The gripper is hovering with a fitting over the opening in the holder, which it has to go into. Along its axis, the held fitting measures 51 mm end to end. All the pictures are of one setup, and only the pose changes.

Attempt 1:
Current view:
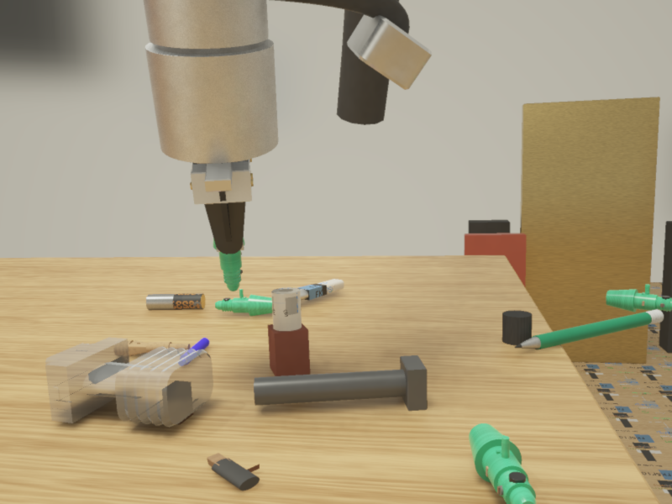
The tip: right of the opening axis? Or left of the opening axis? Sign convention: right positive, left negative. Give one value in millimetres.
-31
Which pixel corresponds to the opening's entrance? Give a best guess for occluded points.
(285, 290)
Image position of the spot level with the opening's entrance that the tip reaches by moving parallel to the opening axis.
(233, 290)

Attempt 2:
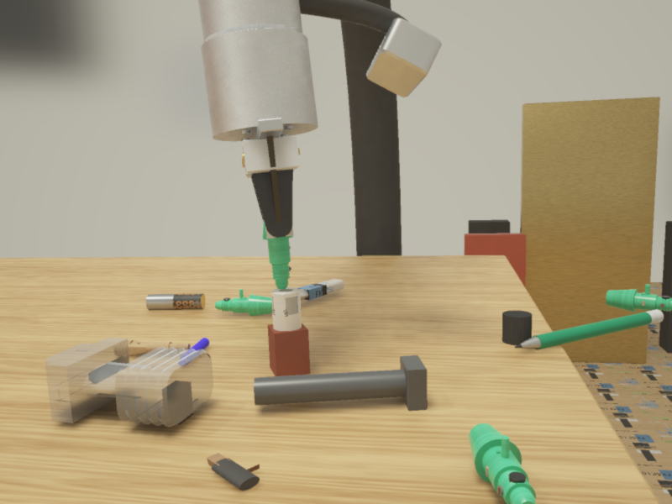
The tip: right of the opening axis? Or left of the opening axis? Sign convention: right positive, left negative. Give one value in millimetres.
-2
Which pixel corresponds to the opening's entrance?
(285, 290)
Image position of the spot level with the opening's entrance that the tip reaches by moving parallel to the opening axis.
(282, 290)

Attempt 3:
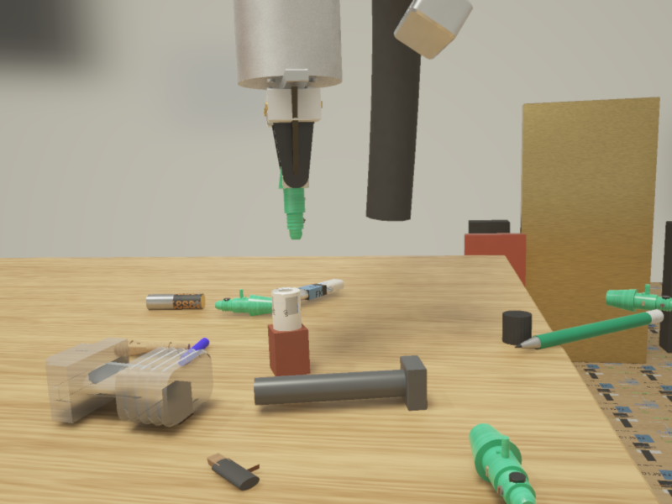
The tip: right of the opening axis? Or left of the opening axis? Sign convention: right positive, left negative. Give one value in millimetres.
8
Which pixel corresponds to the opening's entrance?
(285, 290)
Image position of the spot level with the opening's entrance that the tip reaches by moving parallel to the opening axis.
(298, 287)

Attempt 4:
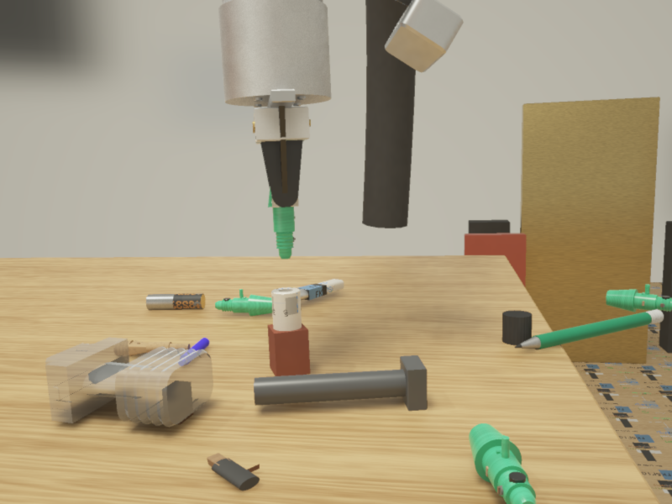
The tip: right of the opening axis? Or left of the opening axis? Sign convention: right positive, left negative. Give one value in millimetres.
1
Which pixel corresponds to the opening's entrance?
(285, 290)
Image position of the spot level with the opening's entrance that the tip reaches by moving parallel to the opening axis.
(287, 289)

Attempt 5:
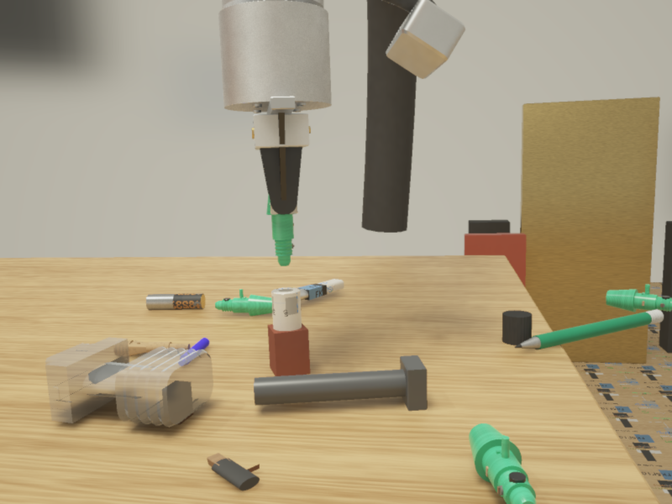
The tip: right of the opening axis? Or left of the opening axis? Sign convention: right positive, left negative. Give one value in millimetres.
0
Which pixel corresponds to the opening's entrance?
(285, 290)
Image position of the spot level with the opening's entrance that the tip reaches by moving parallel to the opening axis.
(285, 290)

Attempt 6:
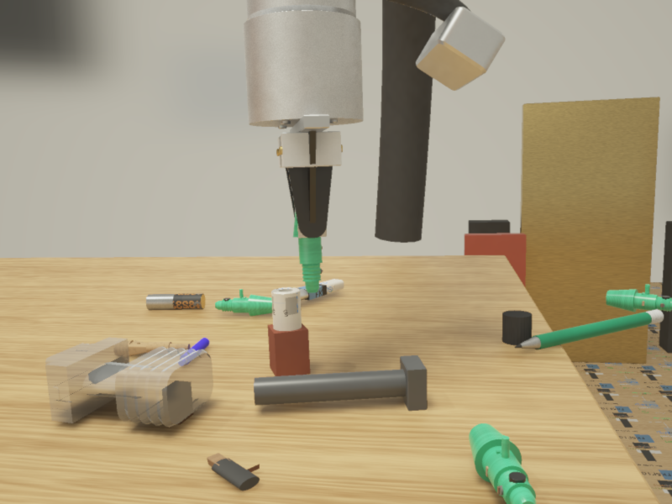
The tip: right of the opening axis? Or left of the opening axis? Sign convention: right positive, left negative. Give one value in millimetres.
15
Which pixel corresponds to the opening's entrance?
(285, 290)
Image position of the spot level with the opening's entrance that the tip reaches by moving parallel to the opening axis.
(312, 299)
